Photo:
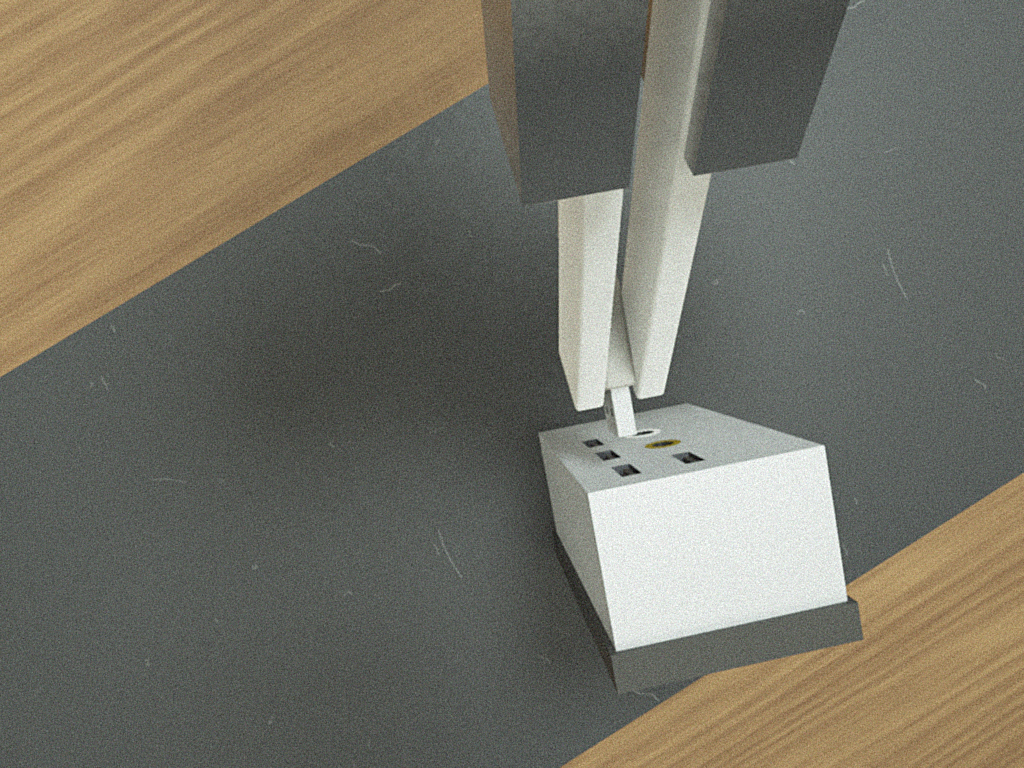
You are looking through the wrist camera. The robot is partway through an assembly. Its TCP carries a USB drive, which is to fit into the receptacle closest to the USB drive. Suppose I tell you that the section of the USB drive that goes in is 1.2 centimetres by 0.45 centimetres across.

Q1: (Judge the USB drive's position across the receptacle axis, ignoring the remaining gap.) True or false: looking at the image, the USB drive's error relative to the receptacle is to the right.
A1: True
